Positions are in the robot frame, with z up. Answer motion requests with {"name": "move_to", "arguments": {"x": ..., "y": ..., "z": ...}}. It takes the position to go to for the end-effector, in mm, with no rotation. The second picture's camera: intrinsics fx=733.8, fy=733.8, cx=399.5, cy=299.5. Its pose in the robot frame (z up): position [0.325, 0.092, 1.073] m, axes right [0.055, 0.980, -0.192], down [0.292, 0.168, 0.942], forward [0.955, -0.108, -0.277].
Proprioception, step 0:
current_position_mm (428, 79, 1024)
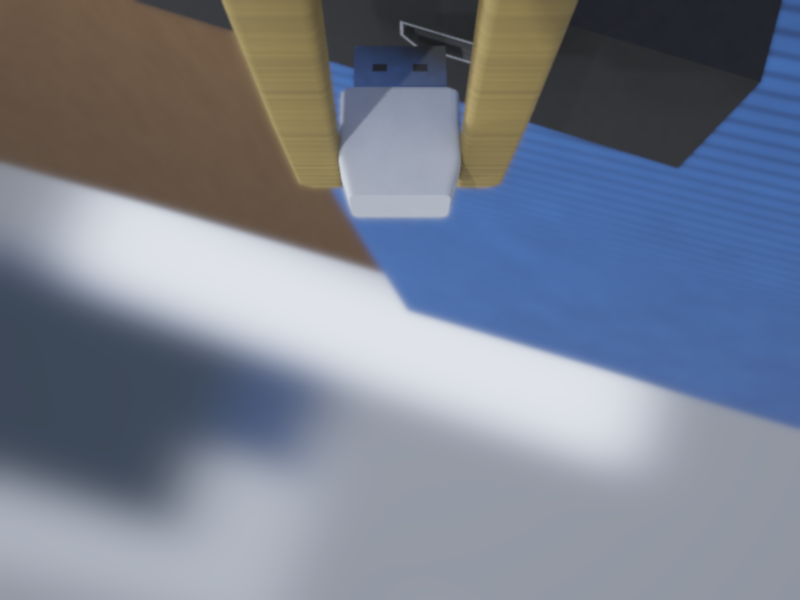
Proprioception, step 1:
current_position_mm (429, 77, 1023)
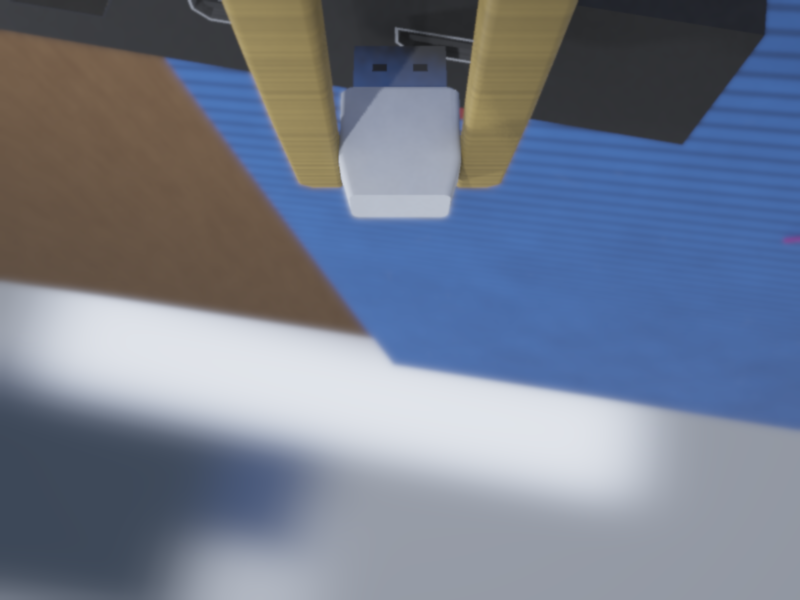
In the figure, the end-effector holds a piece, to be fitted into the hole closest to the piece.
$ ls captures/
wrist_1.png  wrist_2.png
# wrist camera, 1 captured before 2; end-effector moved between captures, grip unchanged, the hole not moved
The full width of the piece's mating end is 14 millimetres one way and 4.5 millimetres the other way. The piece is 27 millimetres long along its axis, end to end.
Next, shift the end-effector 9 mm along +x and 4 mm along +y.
{"name": "move_to", "arguments": {"x": 438, "y": 81, "z": 1023}}
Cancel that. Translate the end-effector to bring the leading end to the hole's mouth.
{"name": "move_to", "arguments": {"x": 430, "y": 83, "z": 1020}}
